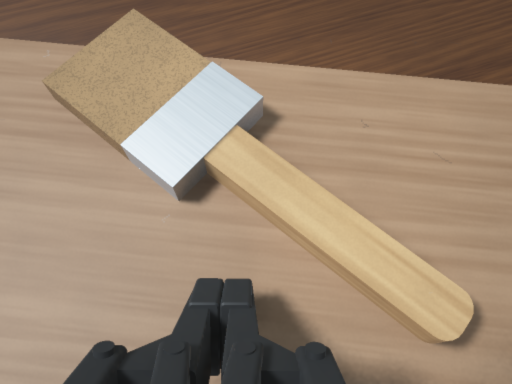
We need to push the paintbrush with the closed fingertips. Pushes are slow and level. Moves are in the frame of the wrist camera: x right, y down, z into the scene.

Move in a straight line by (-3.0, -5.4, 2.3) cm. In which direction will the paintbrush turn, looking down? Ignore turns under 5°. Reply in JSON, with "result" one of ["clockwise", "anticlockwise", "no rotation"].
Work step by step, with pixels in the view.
The push goes from (224, 311) to (148, 147).
In the view, it goes mostly up.
The center of mass is at (215, 144). Projected to the push's height, it's at (214, 140).
The push's line passes left of the center of mass.
Pushing up, left of the center of mass, turns it clockwise.
Answer: {"result": "clockwise"}

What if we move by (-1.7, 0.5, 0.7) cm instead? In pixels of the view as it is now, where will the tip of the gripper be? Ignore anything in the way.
(173, 321)
